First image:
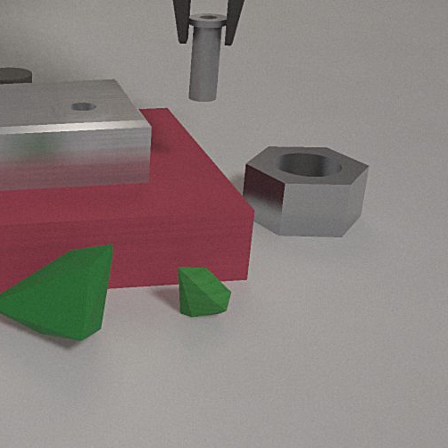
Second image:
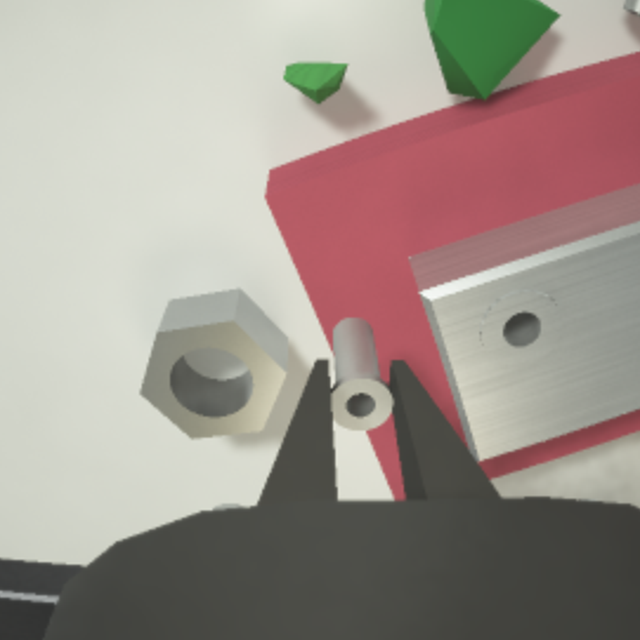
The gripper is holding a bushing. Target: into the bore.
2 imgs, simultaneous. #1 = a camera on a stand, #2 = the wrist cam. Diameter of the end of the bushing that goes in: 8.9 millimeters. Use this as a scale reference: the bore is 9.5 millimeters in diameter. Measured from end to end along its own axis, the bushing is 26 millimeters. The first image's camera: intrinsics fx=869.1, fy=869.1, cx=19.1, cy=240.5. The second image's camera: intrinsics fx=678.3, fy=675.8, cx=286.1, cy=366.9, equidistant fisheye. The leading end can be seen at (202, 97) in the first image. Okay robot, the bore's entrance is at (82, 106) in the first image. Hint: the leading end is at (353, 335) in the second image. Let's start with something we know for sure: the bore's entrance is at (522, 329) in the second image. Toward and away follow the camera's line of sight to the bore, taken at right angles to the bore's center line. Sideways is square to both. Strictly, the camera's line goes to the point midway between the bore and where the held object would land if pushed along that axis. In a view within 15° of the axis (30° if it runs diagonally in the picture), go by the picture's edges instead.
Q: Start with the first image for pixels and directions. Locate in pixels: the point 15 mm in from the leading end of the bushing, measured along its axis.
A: (205, 52)
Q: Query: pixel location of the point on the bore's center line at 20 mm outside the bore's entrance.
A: (83, 48)
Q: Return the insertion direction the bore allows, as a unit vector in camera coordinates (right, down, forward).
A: [0.02, 0.90, 0.44]
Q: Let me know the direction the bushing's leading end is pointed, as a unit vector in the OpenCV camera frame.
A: [0.02, 0.90, 0.44]
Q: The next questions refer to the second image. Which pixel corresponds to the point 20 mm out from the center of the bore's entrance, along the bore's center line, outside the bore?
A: (546, 377)
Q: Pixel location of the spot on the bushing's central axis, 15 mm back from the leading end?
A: (357, 372)
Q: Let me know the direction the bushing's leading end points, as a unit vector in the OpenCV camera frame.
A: [0.03, -0.54, 0.84]
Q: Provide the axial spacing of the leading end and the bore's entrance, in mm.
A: 6.1
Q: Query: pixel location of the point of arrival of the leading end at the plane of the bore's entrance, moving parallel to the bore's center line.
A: (351, 321)
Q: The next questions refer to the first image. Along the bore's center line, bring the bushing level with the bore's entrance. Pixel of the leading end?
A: (200, 115)
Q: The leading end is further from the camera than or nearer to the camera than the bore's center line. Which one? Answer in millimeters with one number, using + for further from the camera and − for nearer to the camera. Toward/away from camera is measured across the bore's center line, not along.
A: -7.1
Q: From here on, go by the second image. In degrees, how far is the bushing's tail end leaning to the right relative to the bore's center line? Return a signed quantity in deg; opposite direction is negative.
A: 0
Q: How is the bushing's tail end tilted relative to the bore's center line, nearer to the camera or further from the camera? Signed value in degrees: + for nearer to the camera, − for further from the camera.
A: 0
